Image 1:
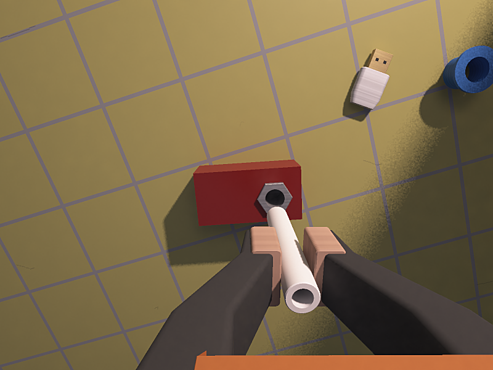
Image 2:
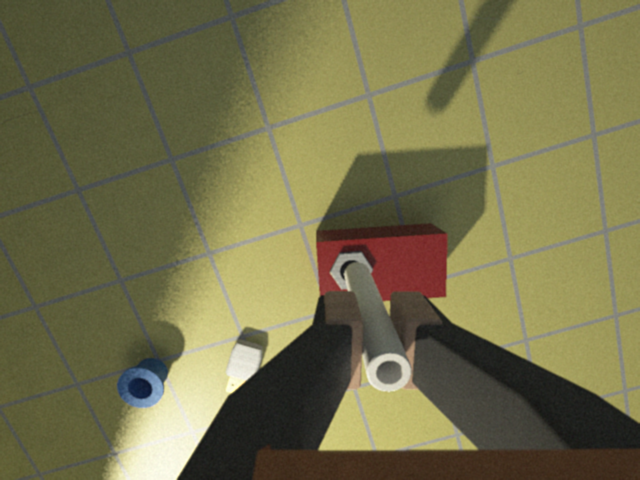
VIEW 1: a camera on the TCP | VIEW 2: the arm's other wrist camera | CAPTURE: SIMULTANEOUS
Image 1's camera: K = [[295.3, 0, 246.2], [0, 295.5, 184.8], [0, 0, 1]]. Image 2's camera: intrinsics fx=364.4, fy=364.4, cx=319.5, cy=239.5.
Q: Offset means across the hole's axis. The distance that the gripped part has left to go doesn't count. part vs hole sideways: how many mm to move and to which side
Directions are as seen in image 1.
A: 2.2 mm, right
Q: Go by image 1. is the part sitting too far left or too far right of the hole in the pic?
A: too far left
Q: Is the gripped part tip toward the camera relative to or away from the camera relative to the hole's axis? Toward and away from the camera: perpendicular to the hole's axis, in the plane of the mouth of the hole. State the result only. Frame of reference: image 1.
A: away
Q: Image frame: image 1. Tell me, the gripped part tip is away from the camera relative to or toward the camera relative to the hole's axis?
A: away
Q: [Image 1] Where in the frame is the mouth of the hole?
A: [274, 198]
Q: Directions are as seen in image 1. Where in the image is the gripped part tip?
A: [276, 216]
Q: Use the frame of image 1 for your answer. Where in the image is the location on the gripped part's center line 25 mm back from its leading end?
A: [282, 234]
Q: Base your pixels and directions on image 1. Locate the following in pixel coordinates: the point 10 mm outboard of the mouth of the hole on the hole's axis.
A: [276, 203]
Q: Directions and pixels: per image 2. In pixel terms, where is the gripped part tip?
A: [357, 274]
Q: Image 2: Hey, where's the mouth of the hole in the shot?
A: [351, 271]
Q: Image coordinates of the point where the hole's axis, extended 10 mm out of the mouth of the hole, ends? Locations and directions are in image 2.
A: [353, 278]
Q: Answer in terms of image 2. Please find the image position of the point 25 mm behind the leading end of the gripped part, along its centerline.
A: [364, 295]
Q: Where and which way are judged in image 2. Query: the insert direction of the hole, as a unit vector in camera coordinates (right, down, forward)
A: [-0.01, -0.24, 0.97]
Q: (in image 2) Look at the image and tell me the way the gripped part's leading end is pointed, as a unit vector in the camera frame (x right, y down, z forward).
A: [-0.01, -0.24, 0.97]
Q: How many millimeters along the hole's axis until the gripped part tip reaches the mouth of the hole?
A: 18.2 mm
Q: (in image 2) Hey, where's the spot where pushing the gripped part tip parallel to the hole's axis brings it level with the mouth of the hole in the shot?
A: [353, 262]
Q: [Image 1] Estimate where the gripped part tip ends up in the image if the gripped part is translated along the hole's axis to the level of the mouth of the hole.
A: [273, 206]
